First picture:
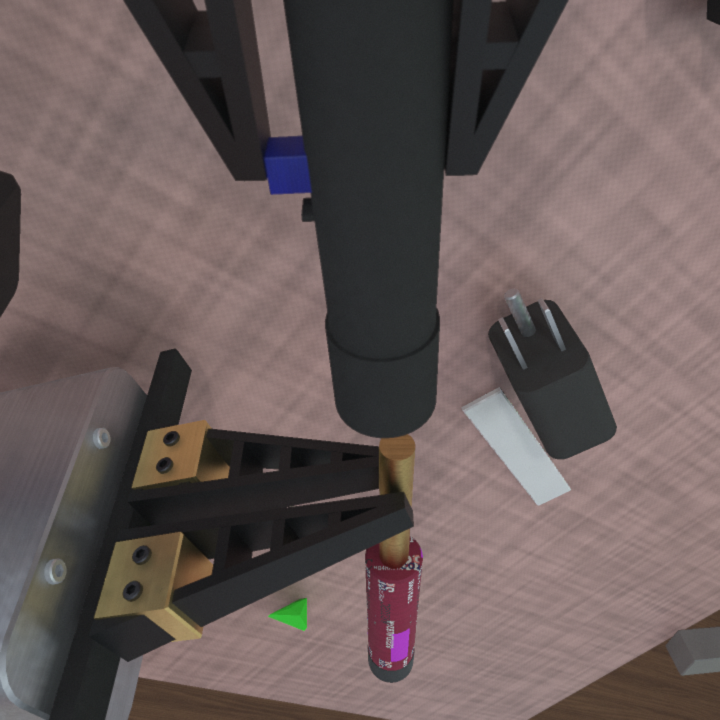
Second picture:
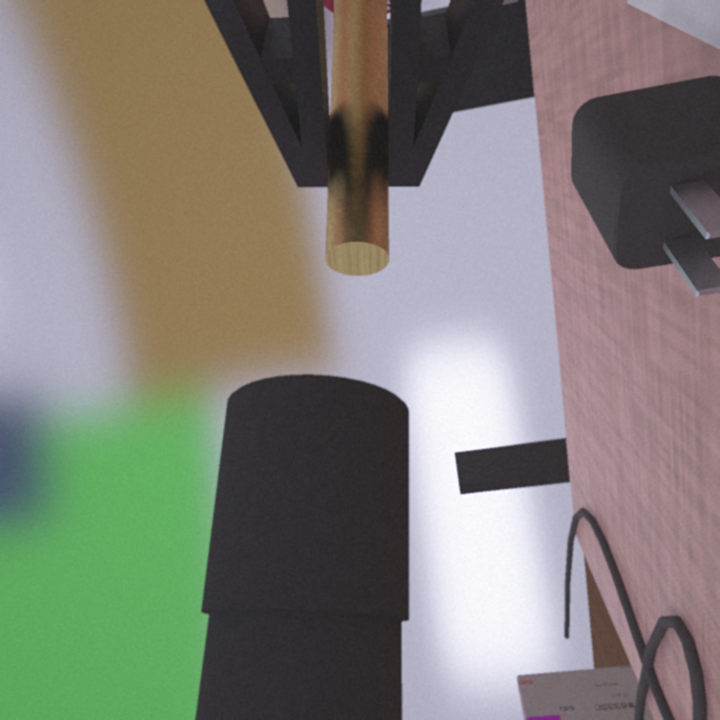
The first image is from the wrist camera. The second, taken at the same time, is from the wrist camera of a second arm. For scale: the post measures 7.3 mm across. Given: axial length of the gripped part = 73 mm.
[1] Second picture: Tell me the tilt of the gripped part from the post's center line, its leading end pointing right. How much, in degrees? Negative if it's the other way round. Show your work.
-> Leading end at (318, 409)
20 mm back along its center line: (305, 627)
If it were straight, that would be at (311, 628)
The difference has a component of 5.4 px left
At about 11.61 px/mm, that's 5.4 / 11.61 = 0.5 mm
Its rear end leans asin(0.5 / 20) = 1° that way, so its leading end points right
Answer: 1

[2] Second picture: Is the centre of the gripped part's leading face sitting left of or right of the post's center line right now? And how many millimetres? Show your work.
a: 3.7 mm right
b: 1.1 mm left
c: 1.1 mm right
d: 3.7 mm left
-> Leading end at (318, 409), post at (357, 259)
Gap along the axis ≈ 18.6 mm
Pushed straight on, it lands at (324, 247)
Its miss has a component of 32.9 px left
Scale that way ≈ 8.97 px/mm
Offset = 32.9 / 8.97 = 3.7 mm
Answer: d

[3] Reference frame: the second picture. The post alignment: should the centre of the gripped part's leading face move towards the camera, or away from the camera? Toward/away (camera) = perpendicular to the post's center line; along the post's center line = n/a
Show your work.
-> The second picture: leading end at (318, 409), post at (357, 259)
The first picture: leading end at (385, 398), post at (397, 445)
Let g be the gap along the axis, d the offset away from the second picture's camera, and s the offset to the right in the second picture
s ≈ -3.7 mm
In the second picture it looks 14.6 mm out along the axis: 0.85 g + 0.52 d + 0.02 s = 14.6
In the first picture it looks -2.3 mm across the axis (right is positive): 1.0 d = -2.3
Solving: g = 18.7 mm, d = -2.3 mm
Answer: away

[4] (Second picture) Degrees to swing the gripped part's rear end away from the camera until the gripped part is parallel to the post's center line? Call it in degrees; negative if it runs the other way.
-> 2

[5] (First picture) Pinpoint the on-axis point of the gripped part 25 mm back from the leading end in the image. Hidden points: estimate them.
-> (380, 290)

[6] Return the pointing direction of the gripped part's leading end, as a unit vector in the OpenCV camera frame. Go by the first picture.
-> [0.06, 0.68, 0.73]

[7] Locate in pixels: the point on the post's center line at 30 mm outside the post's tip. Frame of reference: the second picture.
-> (353, 530)

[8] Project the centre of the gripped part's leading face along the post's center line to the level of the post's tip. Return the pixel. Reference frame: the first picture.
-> (385, 460)

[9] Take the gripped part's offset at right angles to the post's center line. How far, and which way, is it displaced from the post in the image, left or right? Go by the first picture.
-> 2.4 mm left

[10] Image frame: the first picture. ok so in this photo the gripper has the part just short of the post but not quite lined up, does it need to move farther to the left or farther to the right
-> farther to the right
